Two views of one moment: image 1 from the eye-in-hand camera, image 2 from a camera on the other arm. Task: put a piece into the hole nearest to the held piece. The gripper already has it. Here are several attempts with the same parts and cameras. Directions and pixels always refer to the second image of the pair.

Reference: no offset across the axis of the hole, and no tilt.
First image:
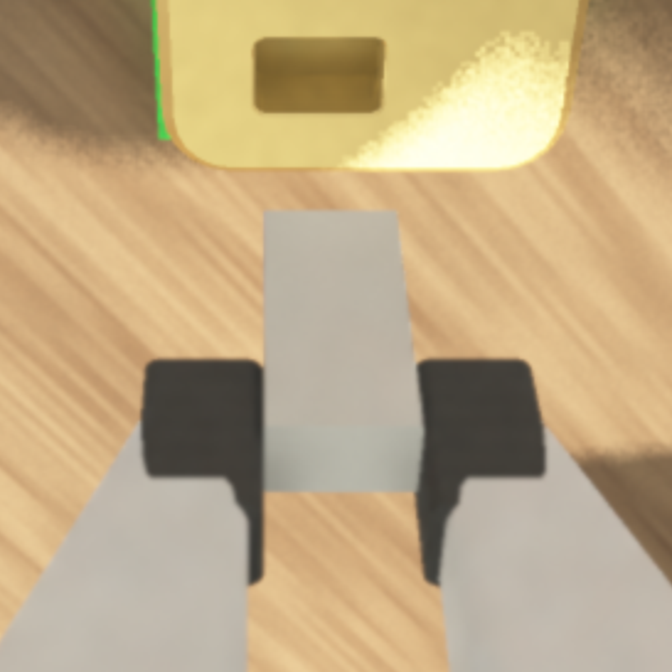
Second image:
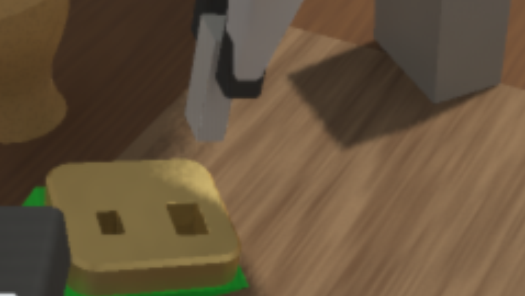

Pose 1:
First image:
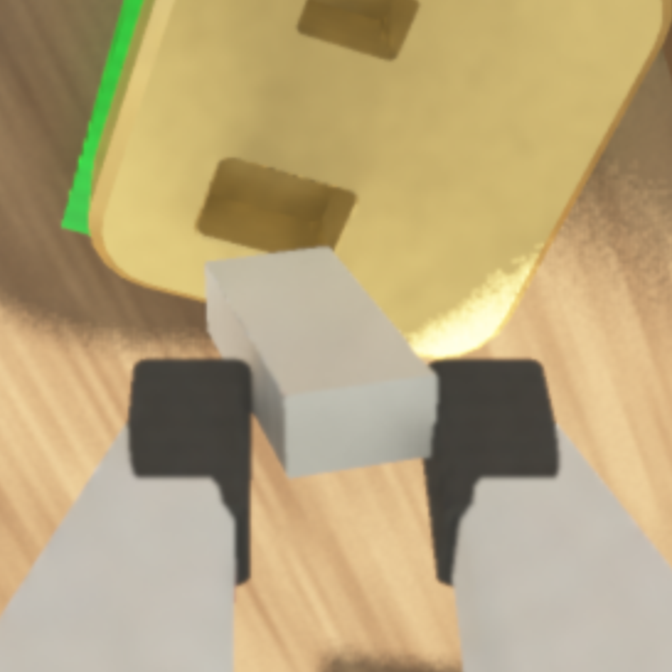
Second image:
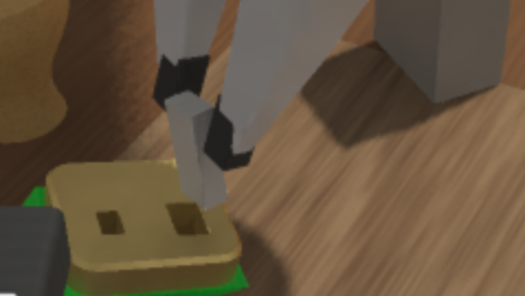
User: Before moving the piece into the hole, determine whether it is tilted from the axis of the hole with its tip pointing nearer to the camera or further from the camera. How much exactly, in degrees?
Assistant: Nearer, 1 degree
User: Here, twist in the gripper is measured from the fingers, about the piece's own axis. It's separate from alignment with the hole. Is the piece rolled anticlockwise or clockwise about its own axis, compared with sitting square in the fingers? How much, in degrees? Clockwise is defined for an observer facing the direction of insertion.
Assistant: Anticlockwise, 2 degrees
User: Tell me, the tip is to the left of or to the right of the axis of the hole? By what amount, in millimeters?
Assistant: Right, 3 mm
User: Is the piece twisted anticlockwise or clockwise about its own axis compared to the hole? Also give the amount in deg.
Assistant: Anticlockwise, 19 degrees
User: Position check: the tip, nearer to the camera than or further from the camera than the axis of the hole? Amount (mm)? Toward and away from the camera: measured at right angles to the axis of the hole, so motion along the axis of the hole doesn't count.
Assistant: Further, 1 mm
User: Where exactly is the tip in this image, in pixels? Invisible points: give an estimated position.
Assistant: (204, 195)
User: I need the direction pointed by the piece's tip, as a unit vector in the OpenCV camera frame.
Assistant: [0.10, 0.78, 0.62]

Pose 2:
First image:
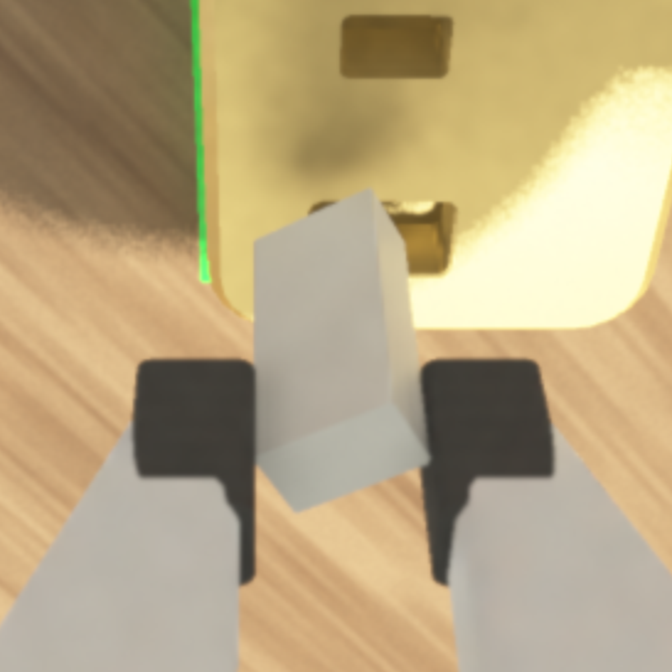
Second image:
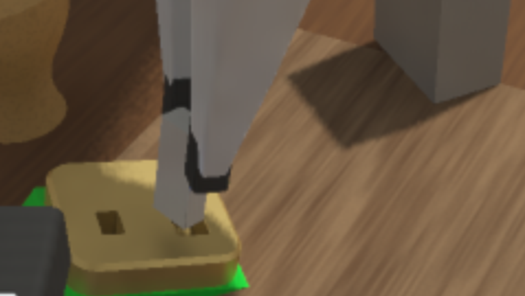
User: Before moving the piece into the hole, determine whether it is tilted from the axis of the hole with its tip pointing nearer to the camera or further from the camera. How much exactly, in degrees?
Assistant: Further, 1 degree
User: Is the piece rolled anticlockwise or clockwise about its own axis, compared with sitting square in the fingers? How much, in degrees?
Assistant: Anticlockwise, 29 degrees
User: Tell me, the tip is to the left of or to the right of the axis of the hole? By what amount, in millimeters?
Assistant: Left, 3 mm
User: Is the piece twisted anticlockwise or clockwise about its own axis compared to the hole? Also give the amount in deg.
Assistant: Anticlockwise, 29 degrees
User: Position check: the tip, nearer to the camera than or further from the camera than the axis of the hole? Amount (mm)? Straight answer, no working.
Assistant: Nearer, 7 mm
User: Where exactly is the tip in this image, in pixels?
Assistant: (178, 212)
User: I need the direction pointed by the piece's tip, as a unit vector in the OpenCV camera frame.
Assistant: [-0.15, 0.75, 0.64]
